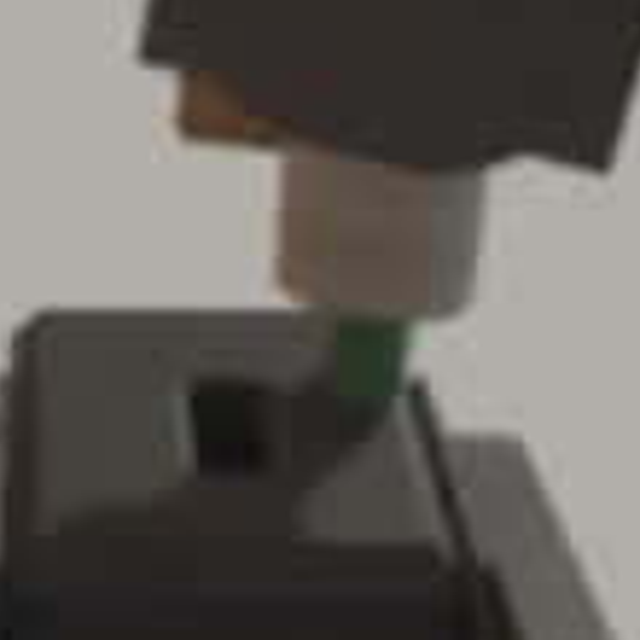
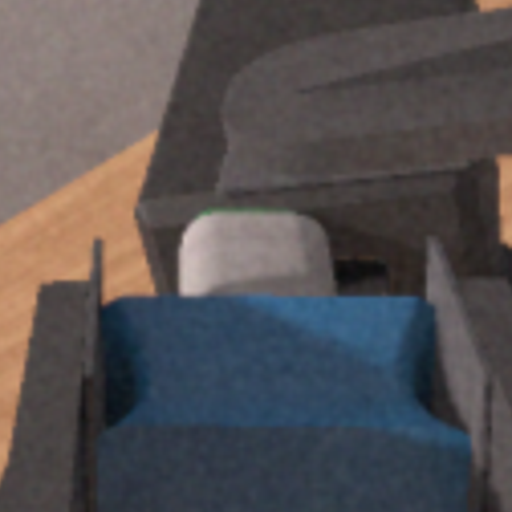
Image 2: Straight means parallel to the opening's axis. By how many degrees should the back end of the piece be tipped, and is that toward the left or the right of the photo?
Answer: 9°, toward the left.
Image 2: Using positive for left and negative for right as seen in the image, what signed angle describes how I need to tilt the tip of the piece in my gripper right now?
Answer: -9°
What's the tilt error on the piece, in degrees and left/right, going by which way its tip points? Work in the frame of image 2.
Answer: 9° left
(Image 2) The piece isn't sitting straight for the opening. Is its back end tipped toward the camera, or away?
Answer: Toward
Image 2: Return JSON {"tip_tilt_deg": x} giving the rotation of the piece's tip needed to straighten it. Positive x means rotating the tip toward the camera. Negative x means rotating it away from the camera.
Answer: {"tip_tilt_deg": 4}
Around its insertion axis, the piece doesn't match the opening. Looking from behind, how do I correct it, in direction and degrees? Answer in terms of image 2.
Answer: Counter-clockwise by 14°
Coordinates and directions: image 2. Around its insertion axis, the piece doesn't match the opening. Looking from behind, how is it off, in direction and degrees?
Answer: Clockwise by 14°
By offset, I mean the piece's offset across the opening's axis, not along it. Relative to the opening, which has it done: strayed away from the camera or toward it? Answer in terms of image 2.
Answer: toward
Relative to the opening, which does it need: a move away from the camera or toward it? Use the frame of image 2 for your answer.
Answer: away
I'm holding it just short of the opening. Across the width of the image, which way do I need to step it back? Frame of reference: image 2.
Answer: To the right.
